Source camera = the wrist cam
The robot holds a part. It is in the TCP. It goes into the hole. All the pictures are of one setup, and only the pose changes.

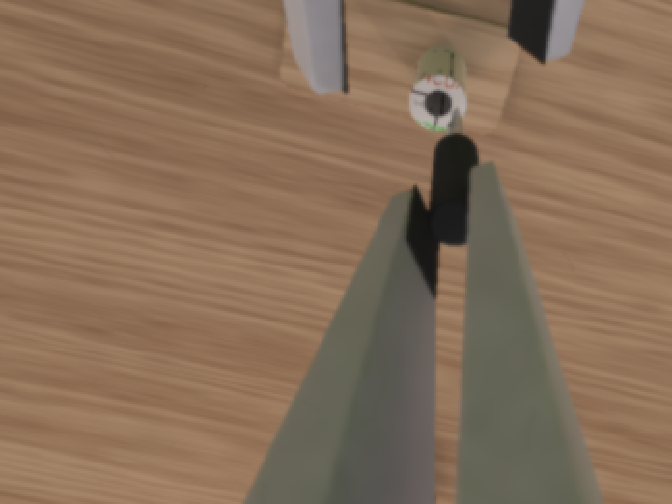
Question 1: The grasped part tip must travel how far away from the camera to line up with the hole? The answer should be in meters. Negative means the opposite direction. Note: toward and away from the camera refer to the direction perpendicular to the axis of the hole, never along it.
-0.0005
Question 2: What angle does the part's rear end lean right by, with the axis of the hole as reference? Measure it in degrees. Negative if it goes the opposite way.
0
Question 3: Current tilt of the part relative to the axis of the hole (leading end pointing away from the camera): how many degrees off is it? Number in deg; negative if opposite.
0

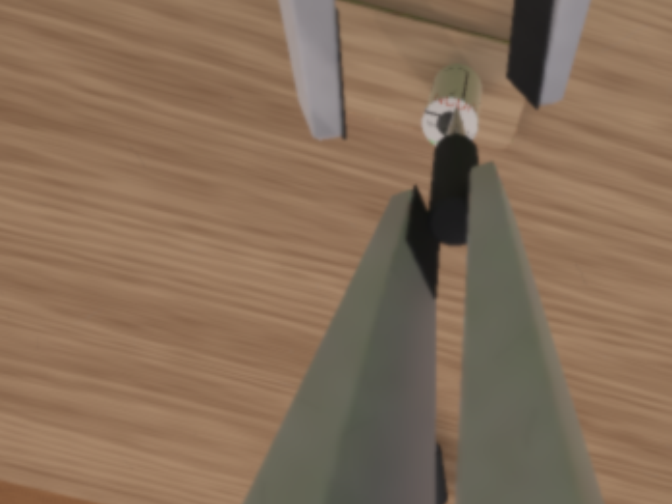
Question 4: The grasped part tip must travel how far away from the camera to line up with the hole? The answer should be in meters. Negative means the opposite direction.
0.0089
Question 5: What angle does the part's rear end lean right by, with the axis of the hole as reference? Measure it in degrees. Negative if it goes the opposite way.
3
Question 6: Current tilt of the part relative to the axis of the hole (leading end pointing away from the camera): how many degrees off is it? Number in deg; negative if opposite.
2

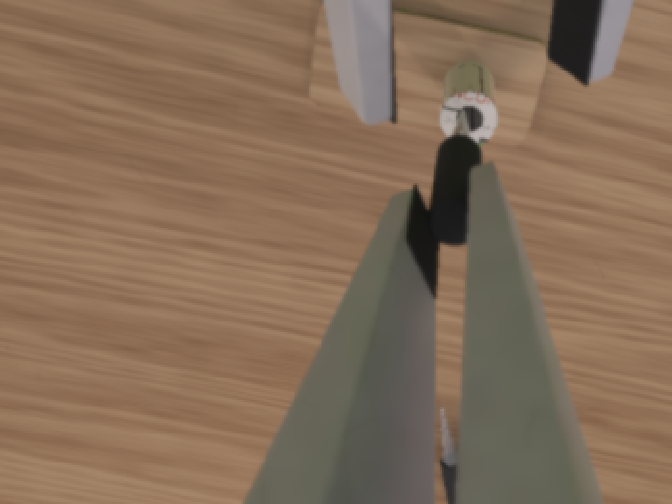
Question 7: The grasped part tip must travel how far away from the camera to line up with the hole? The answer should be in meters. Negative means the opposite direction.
0.0039
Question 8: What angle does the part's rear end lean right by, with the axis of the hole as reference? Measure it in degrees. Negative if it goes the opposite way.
-1
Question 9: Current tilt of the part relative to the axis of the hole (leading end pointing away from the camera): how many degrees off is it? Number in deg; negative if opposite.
0
